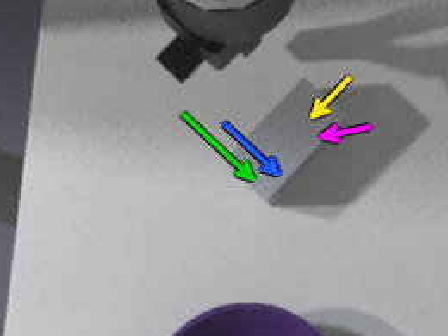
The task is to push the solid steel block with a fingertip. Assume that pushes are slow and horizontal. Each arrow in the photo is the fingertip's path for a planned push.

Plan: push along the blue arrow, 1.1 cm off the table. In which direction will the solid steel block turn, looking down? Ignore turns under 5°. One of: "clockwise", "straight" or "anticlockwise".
anticlockwise
